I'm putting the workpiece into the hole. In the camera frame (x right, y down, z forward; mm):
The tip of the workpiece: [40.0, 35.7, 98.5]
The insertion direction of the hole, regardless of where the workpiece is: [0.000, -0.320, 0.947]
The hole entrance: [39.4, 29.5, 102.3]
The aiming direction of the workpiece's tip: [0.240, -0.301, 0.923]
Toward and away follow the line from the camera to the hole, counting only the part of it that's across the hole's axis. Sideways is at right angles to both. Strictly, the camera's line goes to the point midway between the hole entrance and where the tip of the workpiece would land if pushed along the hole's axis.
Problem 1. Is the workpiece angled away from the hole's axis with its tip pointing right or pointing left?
right
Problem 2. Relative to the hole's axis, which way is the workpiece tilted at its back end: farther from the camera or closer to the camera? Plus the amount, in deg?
8.0 degrees closer
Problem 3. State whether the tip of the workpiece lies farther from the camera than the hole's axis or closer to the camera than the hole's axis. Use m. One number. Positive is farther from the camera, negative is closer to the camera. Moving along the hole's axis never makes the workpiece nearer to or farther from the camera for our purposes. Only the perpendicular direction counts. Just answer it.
0.0043
